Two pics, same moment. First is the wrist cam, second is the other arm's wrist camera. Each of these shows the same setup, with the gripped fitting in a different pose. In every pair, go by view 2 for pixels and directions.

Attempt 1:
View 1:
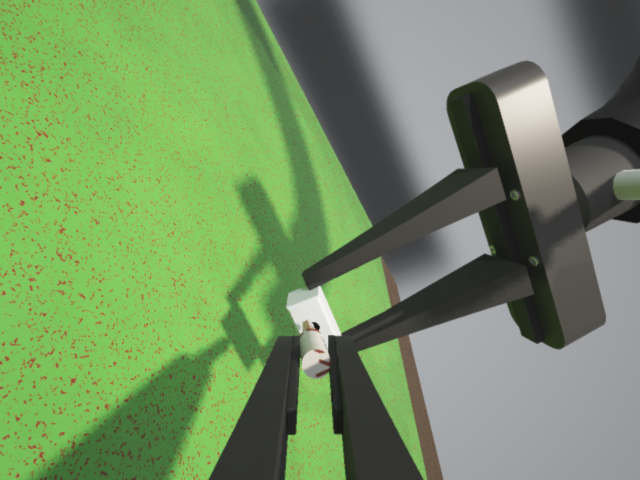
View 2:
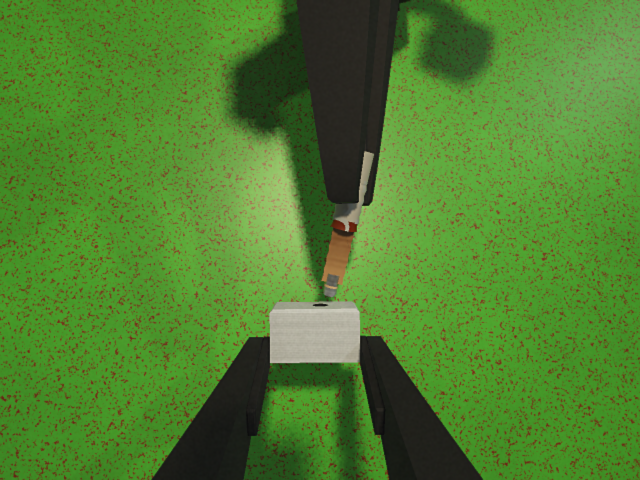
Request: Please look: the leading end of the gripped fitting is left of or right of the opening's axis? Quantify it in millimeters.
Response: 3.0 mm right
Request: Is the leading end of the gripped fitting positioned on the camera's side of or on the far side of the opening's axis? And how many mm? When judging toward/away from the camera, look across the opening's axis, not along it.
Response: 1.5 mm to the far side
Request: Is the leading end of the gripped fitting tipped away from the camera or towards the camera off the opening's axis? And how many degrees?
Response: 9 degrees away
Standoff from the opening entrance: 3.3 mm

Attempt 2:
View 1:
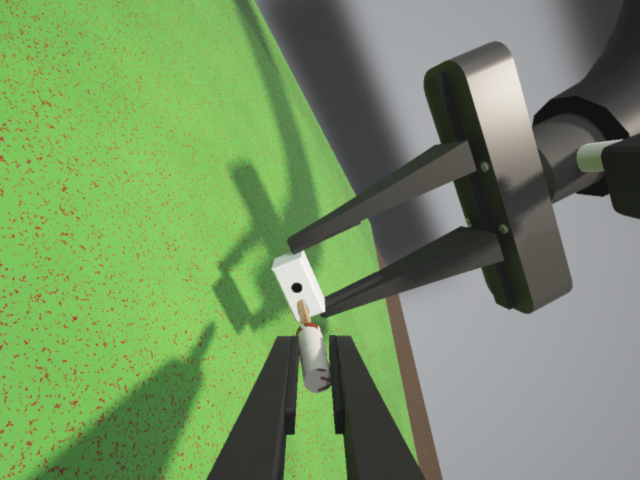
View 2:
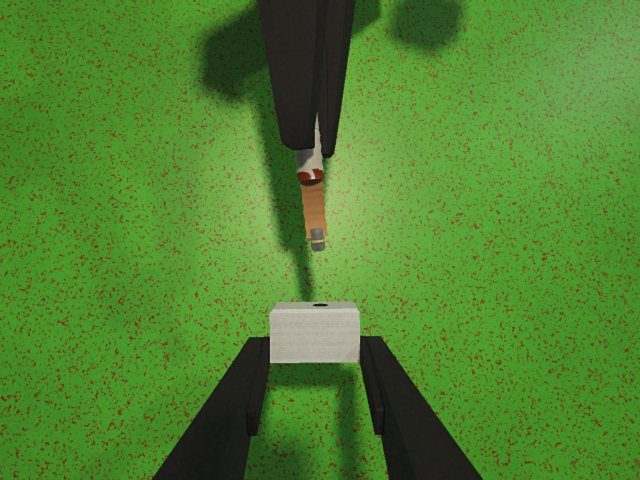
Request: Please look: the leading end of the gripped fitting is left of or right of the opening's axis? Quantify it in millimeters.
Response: 0.4 mm left
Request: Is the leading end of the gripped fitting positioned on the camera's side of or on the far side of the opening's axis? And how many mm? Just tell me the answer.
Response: 2.9 mm to the camera's side
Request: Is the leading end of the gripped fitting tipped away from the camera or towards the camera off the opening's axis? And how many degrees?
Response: 5 degrees away
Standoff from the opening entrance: 18.9 mm

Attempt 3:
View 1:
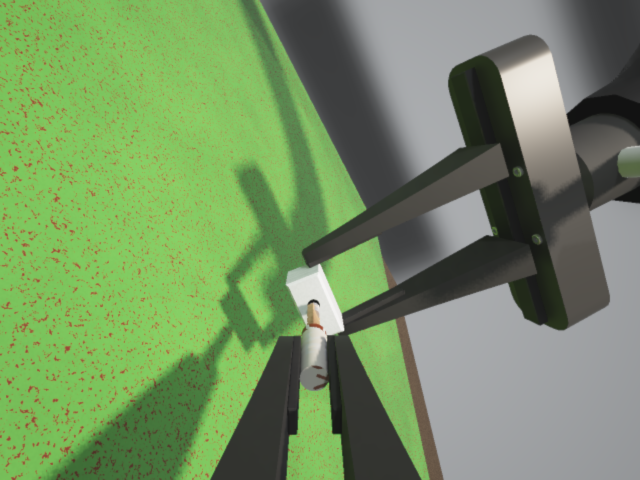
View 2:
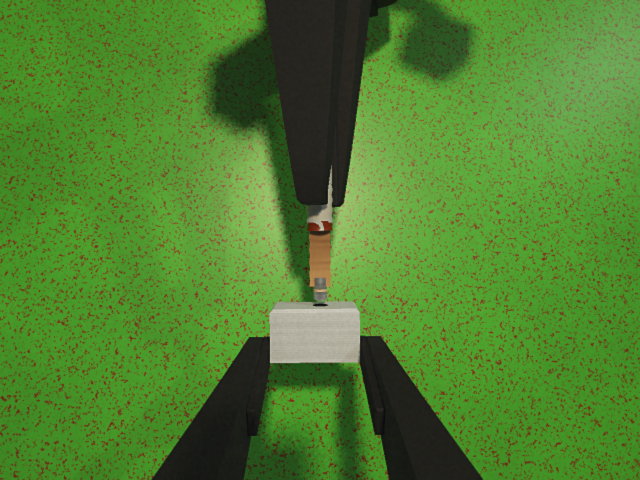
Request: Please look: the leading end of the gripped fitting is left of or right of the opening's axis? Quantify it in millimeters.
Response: 0.0 mm
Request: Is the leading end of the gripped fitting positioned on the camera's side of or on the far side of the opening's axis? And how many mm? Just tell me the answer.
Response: 0.0 mm
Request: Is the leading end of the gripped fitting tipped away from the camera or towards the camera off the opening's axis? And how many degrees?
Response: 0 degrees
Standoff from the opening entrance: 1.8 mm

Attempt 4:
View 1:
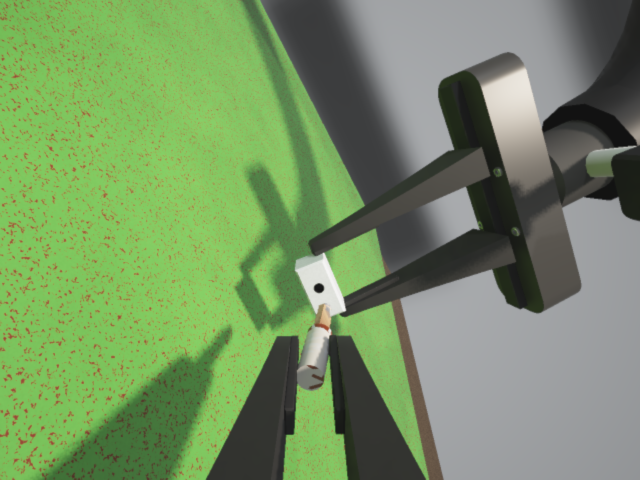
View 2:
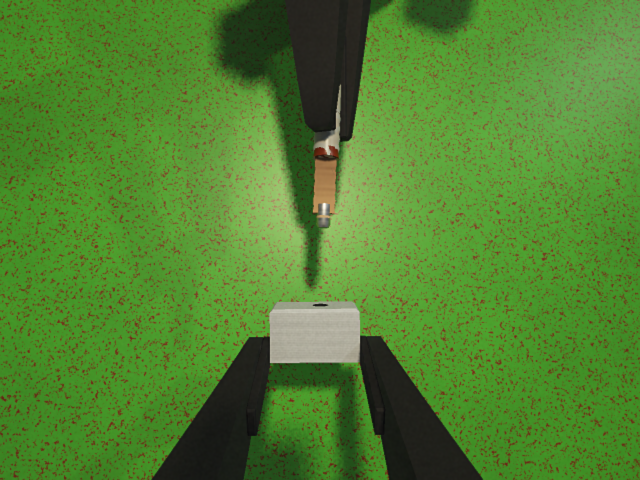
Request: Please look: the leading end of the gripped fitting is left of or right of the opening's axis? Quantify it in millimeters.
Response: 1.2 mm right
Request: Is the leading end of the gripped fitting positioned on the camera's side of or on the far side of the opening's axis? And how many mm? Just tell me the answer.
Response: 3.1 mm to the camera's side
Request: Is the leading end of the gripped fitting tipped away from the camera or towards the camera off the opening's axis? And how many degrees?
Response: 7 degrees towards
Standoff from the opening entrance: 26.6 mm

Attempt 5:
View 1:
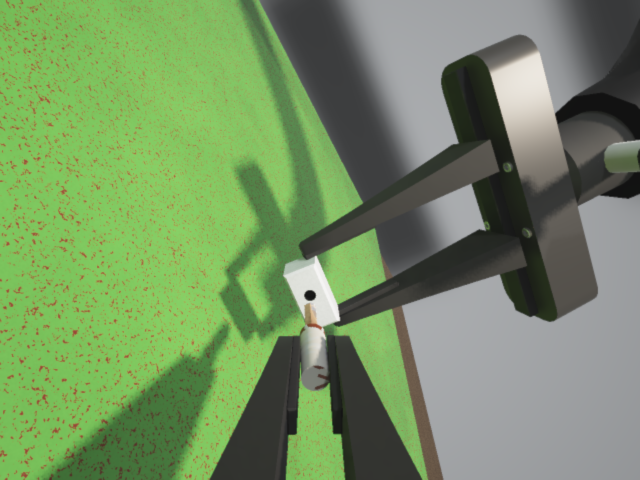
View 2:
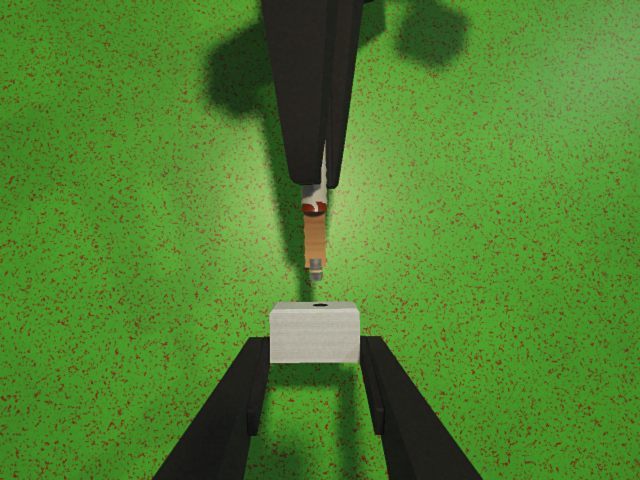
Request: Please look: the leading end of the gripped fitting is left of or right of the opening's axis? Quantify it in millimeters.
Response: 1.4 mm left
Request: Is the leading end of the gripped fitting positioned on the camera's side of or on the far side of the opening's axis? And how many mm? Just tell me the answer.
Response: 0.6 mm to the far side
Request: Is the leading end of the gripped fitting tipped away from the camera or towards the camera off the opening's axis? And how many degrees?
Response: 2 degrees away
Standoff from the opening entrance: 8.4 mm
